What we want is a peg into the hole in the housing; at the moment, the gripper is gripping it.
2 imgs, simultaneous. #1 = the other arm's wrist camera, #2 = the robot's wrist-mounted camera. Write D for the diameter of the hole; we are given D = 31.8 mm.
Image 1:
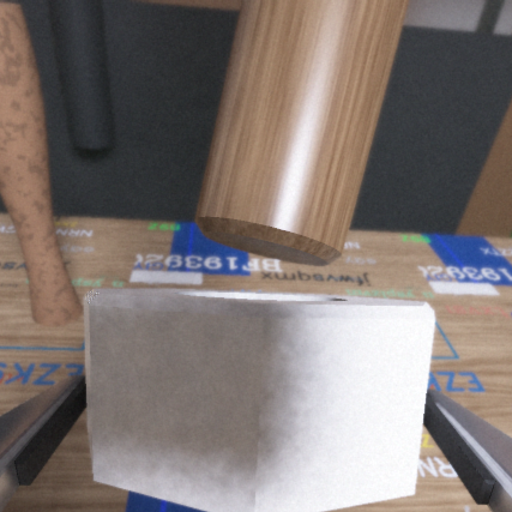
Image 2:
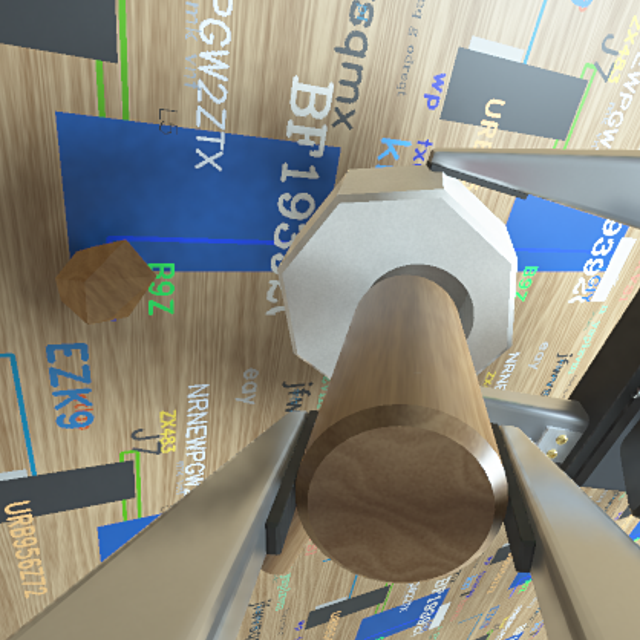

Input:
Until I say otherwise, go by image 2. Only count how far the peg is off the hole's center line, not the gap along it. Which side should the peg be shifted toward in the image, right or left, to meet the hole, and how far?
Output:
Right, 3.0 mm
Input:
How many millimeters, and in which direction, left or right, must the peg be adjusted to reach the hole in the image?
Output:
3.0 mm, right
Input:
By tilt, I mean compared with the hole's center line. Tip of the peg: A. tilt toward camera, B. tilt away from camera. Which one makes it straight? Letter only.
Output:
A
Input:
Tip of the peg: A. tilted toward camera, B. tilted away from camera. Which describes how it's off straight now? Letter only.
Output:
B
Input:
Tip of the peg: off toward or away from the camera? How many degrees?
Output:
Away, 11°
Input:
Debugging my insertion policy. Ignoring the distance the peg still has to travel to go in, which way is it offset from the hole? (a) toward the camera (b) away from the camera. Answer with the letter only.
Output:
a
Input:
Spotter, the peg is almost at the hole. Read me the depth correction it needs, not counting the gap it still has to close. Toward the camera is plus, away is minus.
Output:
-1.6 mm
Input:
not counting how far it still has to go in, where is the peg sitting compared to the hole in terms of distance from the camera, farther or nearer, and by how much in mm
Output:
nearer, 1.6 mm
